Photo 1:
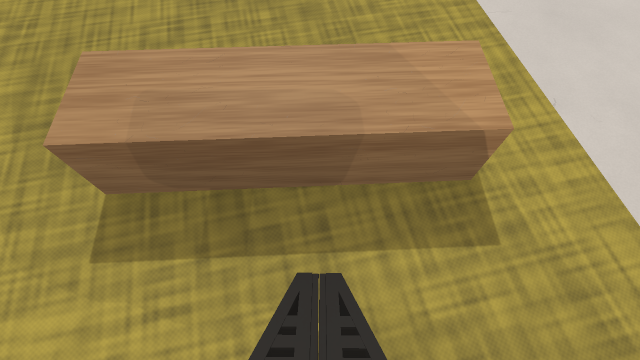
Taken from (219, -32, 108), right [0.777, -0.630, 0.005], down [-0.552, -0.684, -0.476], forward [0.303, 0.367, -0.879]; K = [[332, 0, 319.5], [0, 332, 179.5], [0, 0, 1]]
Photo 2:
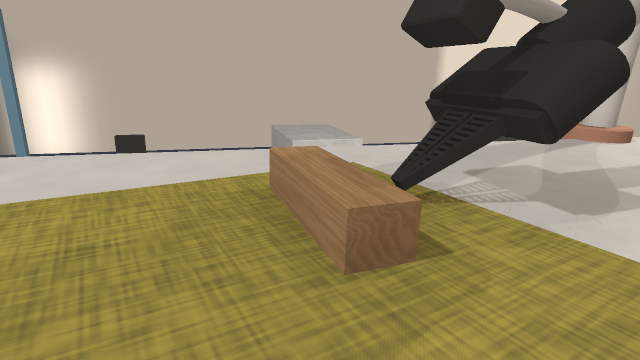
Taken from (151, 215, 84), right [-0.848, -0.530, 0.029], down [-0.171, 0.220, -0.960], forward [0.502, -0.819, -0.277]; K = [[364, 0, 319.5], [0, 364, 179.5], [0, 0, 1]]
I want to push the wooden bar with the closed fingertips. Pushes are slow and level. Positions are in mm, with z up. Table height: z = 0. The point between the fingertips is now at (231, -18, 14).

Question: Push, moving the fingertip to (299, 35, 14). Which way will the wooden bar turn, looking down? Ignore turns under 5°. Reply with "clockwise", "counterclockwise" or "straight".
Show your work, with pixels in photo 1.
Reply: The push goes from (319, 284) to (369, 67).
In photo 1, it goes mostly up.
The center of mass is at (287, 119).
The push's line passes right of the center of mass.
Pushing up, right of the center of mass, turns it counterclockwise.
Answer: counterclockwise
